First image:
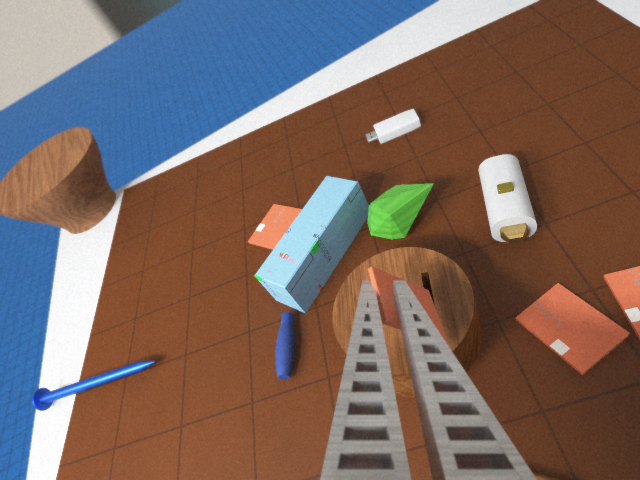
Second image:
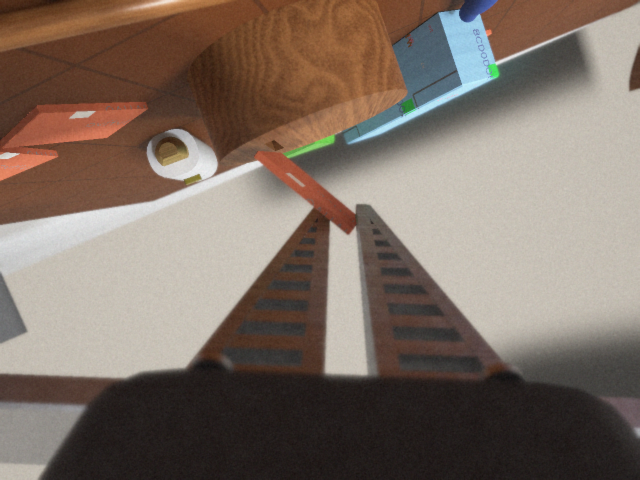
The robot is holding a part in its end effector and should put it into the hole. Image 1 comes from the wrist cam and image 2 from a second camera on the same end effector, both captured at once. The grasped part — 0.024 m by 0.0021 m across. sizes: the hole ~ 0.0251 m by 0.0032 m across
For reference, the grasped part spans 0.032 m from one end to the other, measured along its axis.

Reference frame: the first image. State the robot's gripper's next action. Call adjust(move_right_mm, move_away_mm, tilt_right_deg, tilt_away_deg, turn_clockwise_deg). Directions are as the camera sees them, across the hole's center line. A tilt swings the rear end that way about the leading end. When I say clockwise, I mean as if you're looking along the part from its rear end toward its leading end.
adjust(0.2, 11.0, 30, -1, 8)
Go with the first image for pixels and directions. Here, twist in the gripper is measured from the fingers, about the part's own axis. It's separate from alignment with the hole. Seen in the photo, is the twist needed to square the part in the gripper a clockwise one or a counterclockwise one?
It's a clockwise twist.
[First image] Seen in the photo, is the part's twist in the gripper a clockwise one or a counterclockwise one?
It's a counterclockwise twist.
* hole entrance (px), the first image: (429, 297)
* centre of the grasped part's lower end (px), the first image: (436, 316)
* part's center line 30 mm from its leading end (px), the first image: (380, 295)
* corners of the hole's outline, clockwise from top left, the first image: (420, 273), (428, 271), (438, 323), (430, 325)
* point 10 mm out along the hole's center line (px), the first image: (424, 284)
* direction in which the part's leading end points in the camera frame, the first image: [0.79, 0.34, 0.51]
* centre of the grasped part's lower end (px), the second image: (268, 154)
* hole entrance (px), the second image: (274, 146)
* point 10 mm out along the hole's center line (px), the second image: (286, 176)
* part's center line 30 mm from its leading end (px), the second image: (349, 221)
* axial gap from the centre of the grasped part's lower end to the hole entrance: 2.9 mm
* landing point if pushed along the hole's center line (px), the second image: (264, 144)
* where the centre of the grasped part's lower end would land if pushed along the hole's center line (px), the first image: (437, 319)
